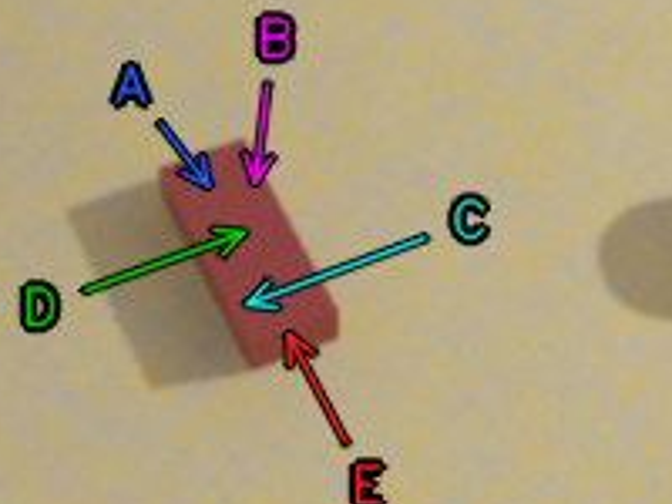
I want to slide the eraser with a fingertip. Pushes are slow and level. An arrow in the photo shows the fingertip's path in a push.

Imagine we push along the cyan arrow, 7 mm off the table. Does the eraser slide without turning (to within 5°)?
No.

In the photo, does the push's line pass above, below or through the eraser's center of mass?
Below it

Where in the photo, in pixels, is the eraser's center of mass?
[247, 252]

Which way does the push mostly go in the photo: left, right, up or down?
left

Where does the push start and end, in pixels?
From [424, 238] to [247, 304]
